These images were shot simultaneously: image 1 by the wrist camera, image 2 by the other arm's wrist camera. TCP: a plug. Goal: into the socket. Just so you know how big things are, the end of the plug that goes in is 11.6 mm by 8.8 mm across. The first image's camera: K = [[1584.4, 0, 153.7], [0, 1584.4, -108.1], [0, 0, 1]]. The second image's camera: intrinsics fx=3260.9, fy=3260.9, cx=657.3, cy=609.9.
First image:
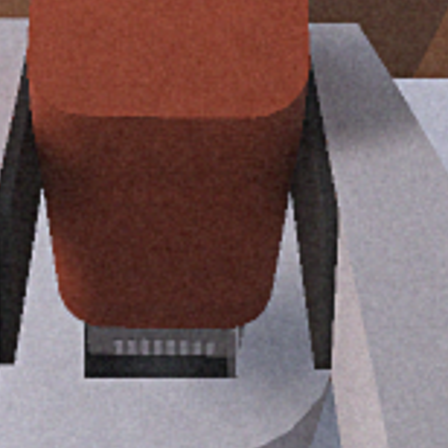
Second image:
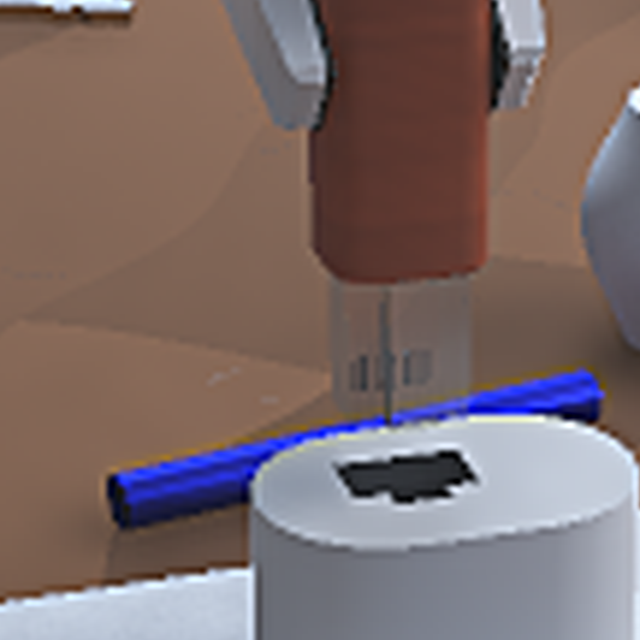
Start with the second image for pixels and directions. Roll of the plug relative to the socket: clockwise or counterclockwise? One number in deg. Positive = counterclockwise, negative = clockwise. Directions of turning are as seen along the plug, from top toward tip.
-1

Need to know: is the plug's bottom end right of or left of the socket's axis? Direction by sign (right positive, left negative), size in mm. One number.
-0.6

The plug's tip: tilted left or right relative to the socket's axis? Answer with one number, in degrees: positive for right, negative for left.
0

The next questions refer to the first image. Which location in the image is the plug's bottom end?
(164, 314)

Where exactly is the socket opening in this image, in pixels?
(159, 333)

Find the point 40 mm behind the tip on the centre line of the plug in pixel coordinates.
(167, 89)

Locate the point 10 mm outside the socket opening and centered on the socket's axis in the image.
(160, 291)

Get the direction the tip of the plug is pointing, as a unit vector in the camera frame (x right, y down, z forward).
[0.00, 0.55, 0.84]

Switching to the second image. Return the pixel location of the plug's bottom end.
(400, 406)

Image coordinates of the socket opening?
(406, 473)

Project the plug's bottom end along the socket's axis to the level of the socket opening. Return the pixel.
(400, 471)

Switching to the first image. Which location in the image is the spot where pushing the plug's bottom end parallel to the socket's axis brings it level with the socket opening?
(164, 341)
